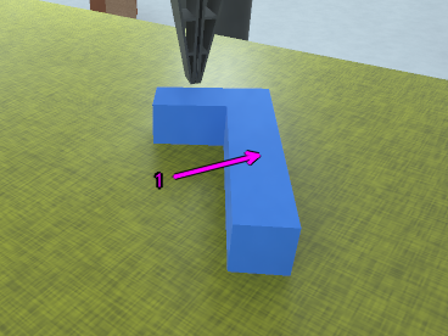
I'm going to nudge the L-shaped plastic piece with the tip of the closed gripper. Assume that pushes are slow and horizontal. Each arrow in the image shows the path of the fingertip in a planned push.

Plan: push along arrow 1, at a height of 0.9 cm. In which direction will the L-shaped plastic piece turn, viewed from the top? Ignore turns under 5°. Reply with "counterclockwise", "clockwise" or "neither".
counterclockwise
